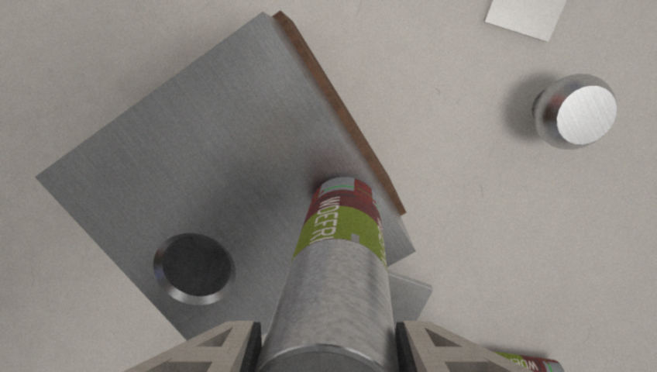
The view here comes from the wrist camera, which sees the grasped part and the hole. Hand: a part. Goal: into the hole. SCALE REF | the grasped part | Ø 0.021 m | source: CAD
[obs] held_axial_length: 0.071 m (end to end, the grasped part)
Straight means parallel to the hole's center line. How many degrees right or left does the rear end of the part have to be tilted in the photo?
4.2° right.
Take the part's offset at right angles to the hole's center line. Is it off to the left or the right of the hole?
right
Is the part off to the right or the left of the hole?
It's off to the right.
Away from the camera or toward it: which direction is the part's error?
Toward the camera.
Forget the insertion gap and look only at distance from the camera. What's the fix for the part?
Move it away from the camera.
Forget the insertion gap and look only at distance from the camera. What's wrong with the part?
Too close to the camera.
